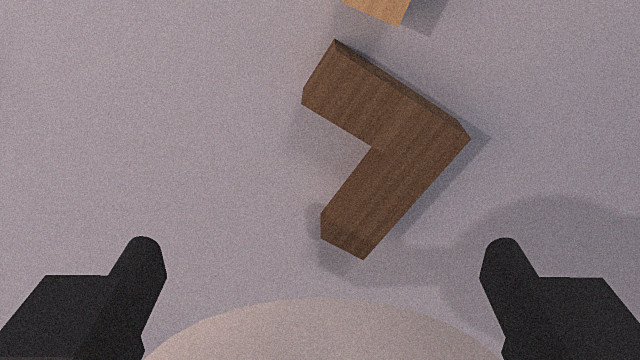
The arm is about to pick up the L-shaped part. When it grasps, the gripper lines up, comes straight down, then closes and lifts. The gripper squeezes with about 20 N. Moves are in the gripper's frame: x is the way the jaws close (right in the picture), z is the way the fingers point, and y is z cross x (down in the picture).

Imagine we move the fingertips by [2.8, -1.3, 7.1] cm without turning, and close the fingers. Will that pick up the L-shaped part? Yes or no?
Yes
